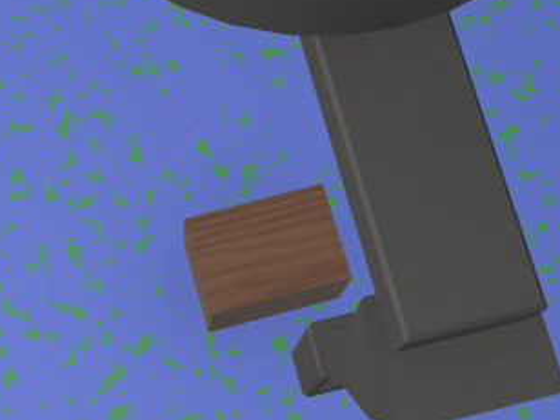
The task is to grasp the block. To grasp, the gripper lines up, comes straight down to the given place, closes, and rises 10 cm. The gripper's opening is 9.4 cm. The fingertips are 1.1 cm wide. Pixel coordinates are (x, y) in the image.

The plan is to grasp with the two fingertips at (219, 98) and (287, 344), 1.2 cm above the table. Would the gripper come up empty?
No
